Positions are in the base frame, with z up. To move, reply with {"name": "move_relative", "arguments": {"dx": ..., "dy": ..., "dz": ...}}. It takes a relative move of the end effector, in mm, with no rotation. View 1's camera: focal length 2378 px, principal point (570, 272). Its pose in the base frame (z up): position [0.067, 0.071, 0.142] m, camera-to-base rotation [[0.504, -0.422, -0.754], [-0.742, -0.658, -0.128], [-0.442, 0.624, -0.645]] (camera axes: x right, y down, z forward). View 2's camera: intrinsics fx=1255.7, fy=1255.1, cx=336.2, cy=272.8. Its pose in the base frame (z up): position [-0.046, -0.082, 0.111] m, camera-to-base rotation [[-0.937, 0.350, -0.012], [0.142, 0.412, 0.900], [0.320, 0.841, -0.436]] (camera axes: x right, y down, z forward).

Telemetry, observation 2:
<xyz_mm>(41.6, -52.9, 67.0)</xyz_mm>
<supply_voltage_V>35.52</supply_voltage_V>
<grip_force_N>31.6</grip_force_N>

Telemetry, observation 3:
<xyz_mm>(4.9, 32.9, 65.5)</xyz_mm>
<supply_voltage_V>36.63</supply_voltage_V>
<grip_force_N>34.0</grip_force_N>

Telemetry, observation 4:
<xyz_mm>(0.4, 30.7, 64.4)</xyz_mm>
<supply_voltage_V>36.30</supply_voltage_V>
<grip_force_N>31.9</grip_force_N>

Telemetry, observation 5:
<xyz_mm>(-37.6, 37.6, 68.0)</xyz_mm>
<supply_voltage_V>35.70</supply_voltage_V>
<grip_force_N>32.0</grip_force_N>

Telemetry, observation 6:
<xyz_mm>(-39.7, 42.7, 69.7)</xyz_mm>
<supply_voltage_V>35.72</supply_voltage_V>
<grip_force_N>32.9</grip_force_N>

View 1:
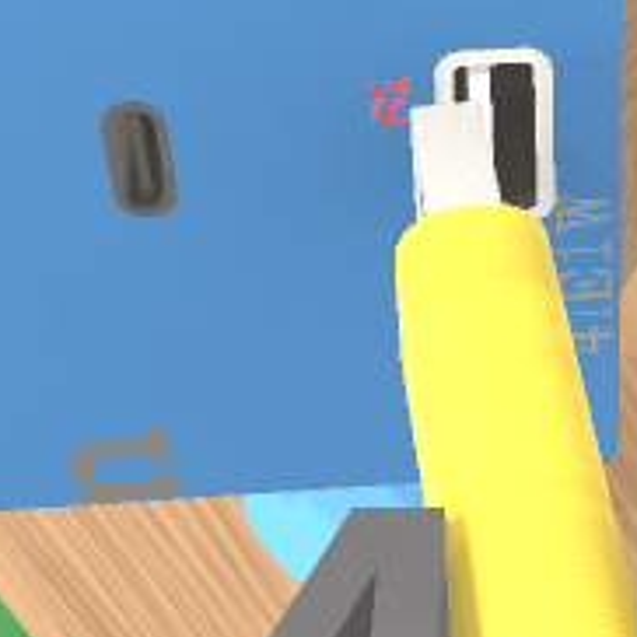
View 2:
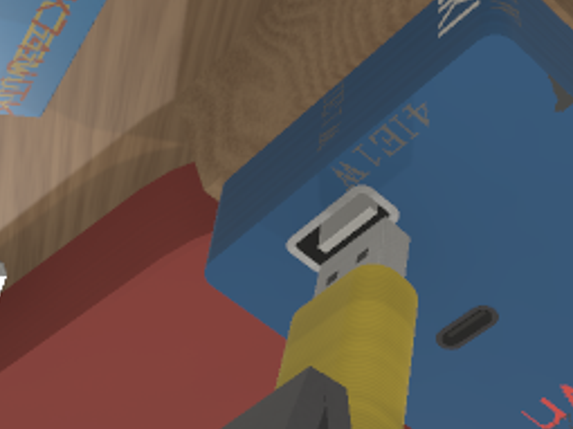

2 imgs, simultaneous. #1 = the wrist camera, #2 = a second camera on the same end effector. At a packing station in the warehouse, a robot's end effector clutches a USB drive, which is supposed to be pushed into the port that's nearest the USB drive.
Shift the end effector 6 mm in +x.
{"name": "move_relative", "arguments": {"dx": 6.0, "dy": 0.0, "dz": 0.0}}

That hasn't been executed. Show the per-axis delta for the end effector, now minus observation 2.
(-81.3, 95.6, 2.7)
